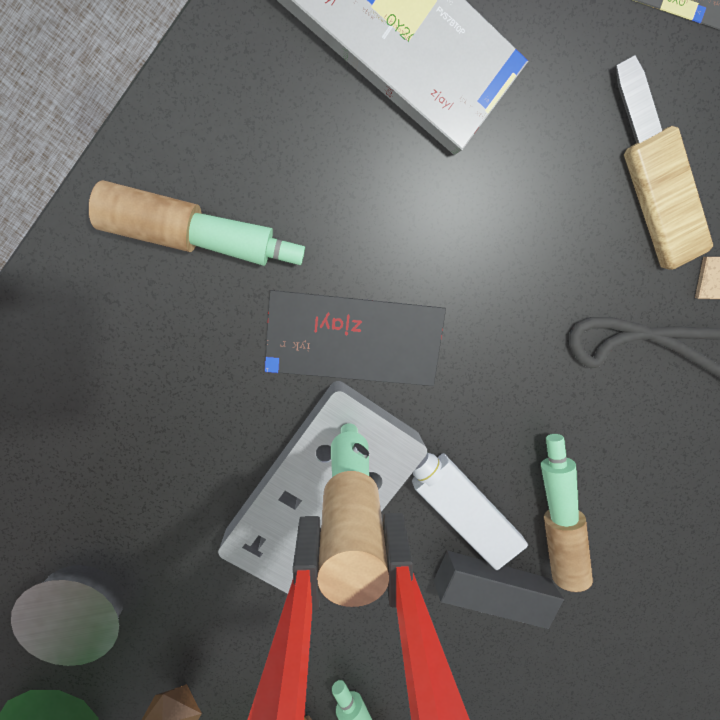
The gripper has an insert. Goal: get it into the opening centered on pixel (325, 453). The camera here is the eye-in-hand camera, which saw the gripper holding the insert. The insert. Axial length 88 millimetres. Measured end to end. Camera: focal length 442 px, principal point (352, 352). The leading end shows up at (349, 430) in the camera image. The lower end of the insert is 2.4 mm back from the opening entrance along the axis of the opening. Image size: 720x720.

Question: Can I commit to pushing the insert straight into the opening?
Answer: Not yet. Swing the insert's back end 2.8 degrees right and 5.0 degrees to the near side, pivoting on its leading end. Shift the insert 12.5 mm left and 12.0 mm to the far side. Then push it straight in.

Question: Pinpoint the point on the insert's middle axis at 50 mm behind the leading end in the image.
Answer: (351, 496)

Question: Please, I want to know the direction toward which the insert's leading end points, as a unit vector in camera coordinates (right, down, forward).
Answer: [-0.02, -0.32, 0.95]

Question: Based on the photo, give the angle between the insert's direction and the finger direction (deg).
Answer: 0.0 degrees

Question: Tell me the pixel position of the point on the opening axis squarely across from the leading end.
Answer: (325, 455)

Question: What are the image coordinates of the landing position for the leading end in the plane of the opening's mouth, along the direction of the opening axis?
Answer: (348, 428)
